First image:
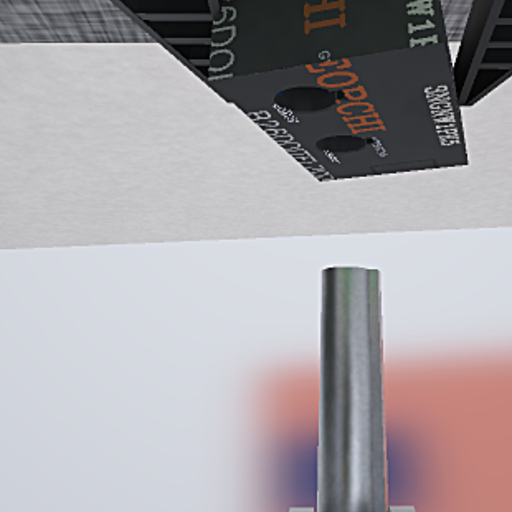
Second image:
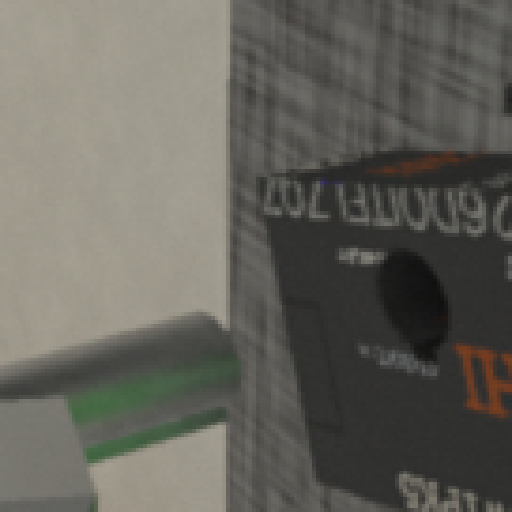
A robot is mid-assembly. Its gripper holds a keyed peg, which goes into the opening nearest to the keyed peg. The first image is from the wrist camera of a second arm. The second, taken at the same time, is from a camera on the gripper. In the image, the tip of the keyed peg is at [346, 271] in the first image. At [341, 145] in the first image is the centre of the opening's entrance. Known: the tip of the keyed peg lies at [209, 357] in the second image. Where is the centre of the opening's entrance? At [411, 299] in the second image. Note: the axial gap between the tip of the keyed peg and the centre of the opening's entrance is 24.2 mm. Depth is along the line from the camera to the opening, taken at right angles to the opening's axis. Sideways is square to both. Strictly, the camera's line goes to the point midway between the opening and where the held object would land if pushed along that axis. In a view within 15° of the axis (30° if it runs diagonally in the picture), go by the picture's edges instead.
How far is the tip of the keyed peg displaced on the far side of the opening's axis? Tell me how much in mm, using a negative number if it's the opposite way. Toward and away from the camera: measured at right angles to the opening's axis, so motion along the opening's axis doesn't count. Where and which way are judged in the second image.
-0.1
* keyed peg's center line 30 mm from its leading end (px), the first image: [347, 475]
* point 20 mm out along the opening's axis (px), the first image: [345, 248]
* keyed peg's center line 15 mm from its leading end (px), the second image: [80, 395]
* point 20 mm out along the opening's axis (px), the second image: [245, 347]
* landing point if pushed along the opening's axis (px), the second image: [411, 299]
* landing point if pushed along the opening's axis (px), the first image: [341, 145]

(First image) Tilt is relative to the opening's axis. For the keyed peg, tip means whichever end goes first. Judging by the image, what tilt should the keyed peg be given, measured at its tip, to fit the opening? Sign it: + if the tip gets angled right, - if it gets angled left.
-2.3°

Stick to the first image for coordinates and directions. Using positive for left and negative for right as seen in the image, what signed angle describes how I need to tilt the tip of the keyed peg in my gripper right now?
2.3°

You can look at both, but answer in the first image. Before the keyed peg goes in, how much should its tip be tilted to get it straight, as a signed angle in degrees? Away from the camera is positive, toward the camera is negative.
-4.3°
